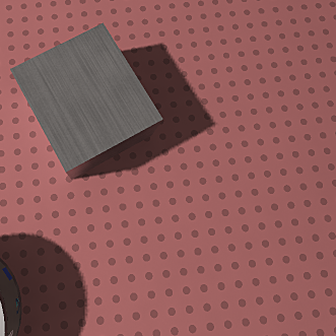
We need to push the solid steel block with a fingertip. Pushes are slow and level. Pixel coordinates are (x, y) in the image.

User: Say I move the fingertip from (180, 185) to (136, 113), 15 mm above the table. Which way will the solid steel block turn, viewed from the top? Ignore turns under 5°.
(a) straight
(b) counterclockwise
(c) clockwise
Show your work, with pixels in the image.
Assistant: In the image, it goes mostly up.
The center of mass is at (86, 105).
The push's line passes right of the center of mass.
Pushing up, right of the center of mass, turns it counterclockwise.
Answer: b
